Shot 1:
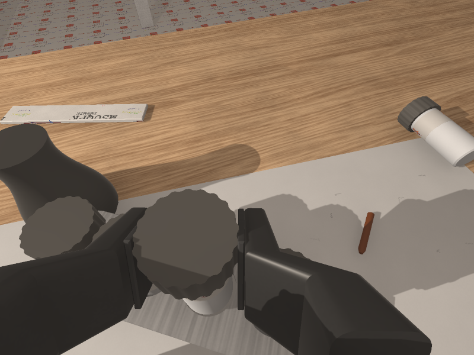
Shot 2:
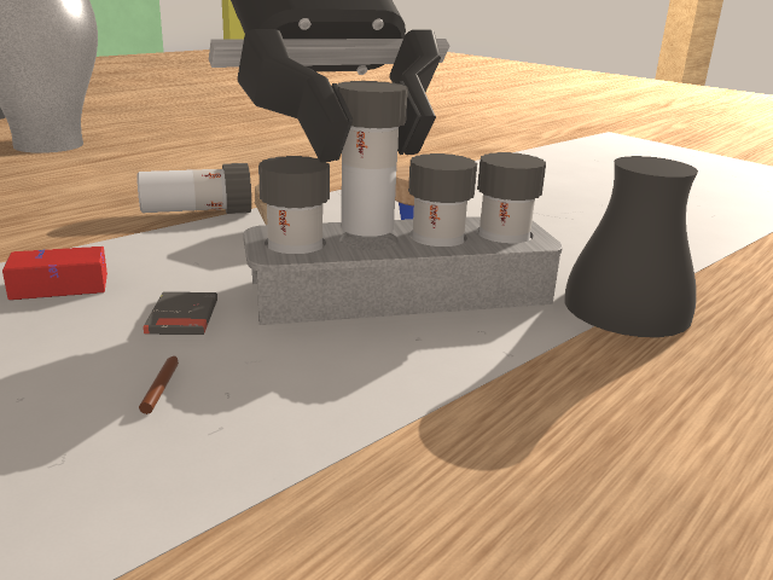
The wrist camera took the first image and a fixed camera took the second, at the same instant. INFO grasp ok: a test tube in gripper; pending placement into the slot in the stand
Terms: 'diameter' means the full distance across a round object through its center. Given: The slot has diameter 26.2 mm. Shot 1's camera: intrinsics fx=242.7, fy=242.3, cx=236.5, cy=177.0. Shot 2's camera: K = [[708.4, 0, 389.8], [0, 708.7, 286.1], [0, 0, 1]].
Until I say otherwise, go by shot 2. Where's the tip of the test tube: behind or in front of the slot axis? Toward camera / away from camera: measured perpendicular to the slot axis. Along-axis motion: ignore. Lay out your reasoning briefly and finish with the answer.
Shot 2: tip at x=367, y=229, slot at x=368, y=239
Shot 1: tip at x=208, y=287, slot at x=209, y=286
Let g be the gap along the axis, d the offset away from shot 2's camera, and s the offset to the right in shot 2
s ≈ -0.7 mm
In shot 2 it looks 4.4 mm out along the axis: 0.94 g + 0.35 d = 4.4
In shot 1 it looks -0.6 mm across the axis (right is positive): -0.8 d - 0.6 s = -0.6
Solving: g = 4.2 mm, d = 1.3 mm
Final answer: behind
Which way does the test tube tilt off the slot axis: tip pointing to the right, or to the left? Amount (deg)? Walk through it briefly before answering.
Tip at x=367, y=229
50 mm back along its center line: x=371, y=113
If it were straight, that would be at x=370, y=113
The difference has a component of 0.2 px to the right
At about 2.45 px/mm, that's 0.2 / 2.45 = 0.1 mm
Its back end leans asin(0.1 / 50) = 0° that way
Final answer: 0 degrees
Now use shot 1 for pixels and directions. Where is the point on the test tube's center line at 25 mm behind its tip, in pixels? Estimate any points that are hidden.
x=202, y=271
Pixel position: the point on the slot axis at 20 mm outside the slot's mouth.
x=205, y=274
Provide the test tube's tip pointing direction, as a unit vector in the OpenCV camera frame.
[0.01, 0.61, 0.79]
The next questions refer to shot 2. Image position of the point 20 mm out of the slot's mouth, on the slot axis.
x=369, y=195
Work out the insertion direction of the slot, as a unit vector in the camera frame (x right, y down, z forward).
[-0.04, 0.91, 0.41]
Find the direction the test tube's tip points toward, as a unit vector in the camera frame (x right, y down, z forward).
[-0.04, 0.91, 0.41]
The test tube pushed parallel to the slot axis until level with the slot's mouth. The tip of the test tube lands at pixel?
x=367, y=238
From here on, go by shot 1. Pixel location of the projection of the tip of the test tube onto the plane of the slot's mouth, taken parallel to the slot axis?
x=209, y=289
